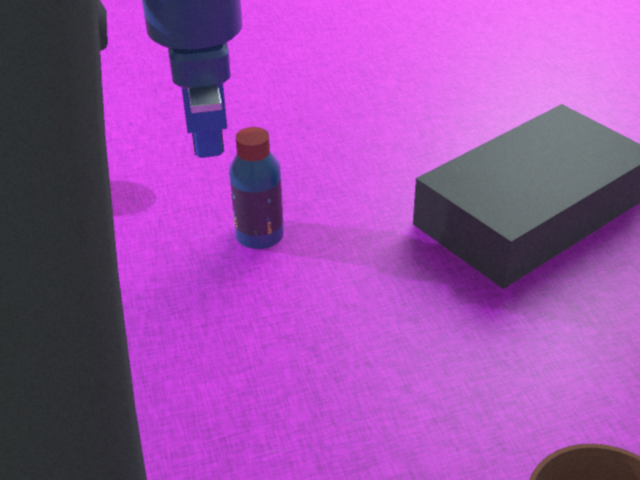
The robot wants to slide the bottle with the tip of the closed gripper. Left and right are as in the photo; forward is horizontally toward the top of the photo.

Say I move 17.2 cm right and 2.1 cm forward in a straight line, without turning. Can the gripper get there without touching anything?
No
